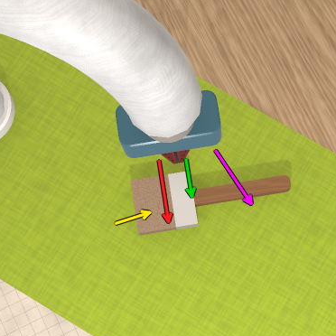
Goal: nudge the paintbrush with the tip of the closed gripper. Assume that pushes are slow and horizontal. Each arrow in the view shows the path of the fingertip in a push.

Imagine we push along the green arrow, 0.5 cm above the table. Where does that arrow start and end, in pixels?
From (186, 159) to (191, 196)

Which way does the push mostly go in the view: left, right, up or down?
down

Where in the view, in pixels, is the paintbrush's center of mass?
(191, 198)

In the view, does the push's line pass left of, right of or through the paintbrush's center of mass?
Through it

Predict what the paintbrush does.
It slides along with almost no turn.
